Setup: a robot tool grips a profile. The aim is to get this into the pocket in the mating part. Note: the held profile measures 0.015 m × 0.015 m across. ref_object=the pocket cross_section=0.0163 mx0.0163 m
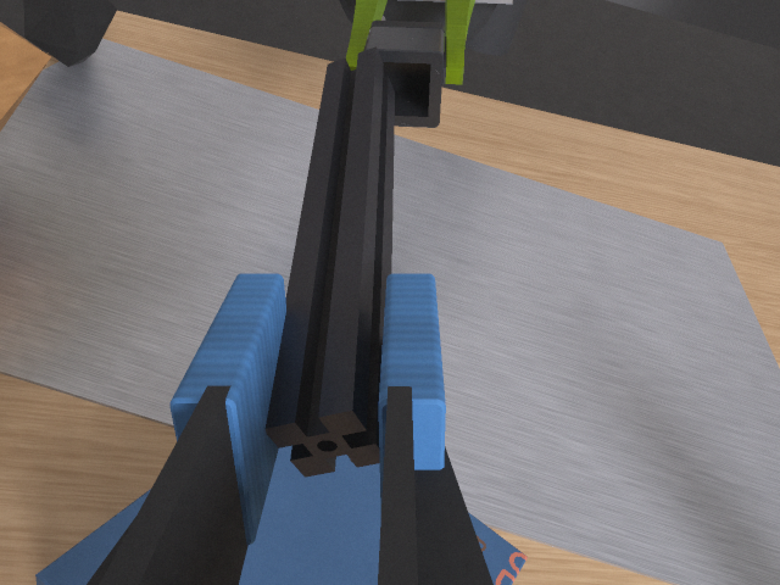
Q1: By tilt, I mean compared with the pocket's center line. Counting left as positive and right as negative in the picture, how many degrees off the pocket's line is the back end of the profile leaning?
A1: -4°
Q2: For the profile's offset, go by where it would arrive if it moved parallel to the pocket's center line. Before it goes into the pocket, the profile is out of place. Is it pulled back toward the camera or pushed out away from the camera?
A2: Pulled back
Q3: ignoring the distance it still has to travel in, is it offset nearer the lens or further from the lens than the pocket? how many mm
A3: nearer the lens, 2.5 mm
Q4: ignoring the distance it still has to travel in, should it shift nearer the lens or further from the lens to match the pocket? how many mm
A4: further from the lens, 2.5 mm
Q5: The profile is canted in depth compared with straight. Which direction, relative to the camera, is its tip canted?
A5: Toward the camera
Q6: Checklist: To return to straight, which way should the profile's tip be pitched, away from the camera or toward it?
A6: The tip should be pitched 5° away from the camera.
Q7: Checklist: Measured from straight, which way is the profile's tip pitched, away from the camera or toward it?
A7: The tip is pitched 5° toward the camera.
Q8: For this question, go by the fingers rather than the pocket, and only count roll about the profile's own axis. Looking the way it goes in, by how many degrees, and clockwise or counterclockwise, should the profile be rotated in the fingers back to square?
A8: It should be rotated 20° clockwise back to square.
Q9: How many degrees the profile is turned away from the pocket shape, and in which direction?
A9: 21° counterclockwise
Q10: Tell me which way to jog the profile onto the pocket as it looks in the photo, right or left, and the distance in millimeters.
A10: Right, 12.2 millimeters
